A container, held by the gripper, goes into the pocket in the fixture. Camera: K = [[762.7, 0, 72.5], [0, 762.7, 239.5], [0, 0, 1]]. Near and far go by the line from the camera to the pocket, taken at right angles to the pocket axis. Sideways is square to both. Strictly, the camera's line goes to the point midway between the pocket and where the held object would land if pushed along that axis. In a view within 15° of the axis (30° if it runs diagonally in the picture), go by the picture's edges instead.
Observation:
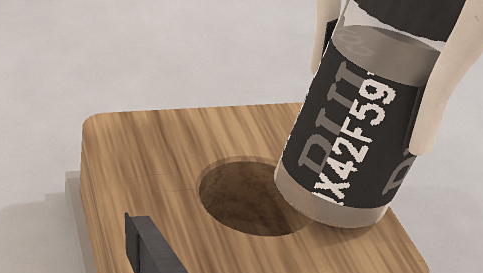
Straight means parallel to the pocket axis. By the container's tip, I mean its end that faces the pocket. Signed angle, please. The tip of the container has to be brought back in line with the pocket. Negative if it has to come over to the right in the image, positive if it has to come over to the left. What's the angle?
-6°

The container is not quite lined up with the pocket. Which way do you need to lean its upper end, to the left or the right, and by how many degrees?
To the left, 6°

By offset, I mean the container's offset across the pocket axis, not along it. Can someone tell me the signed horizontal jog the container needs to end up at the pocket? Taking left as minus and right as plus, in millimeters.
-20.3 mm

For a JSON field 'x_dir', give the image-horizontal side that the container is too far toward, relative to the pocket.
right

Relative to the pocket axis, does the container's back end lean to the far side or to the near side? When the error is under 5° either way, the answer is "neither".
Far side

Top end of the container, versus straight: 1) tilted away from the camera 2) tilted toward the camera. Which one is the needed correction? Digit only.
2

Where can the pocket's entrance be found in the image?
(257, 193)

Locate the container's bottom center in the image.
(326, 195)

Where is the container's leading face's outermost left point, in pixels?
(278, 178)

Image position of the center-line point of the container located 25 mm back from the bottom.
(359, 127)

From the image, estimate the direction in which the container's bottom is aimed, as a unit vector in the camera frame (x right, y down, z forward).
[-0.17, 0.75, 0.64]

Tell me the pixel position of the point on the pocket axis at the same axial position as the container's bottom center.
(259, 187)

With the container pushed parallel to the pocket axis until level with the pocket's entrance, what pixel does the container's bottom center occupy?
(324, 201)
